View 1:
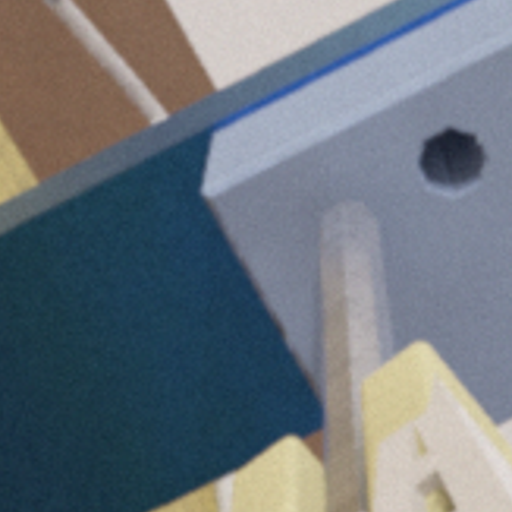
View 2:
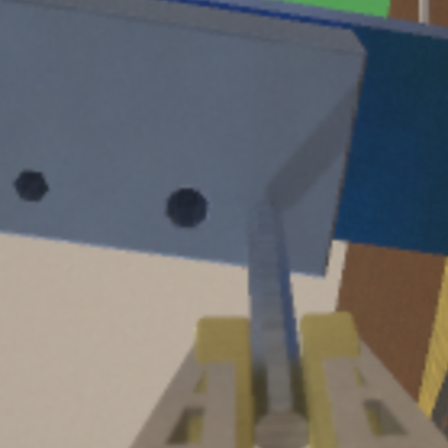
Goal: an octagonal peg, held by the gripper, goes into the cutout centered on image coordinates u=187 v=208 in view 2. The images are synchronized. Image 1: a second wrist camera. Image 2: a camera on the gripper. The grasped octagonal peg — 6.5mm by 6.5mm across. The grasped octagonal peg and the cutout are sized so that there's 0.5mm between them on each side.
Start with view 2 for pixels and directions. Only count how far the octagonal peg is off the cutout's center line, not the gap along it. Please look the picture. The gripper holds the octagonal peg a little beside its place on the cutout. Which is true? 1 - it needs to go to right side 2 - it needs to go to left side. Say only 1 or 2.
2
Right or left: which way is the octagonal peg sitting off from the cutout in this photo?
right
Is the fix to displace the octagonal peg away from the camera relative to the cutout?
No
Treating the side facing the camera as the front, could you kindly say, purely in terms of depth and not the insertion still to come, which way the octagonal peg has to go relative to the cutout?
Toward the front
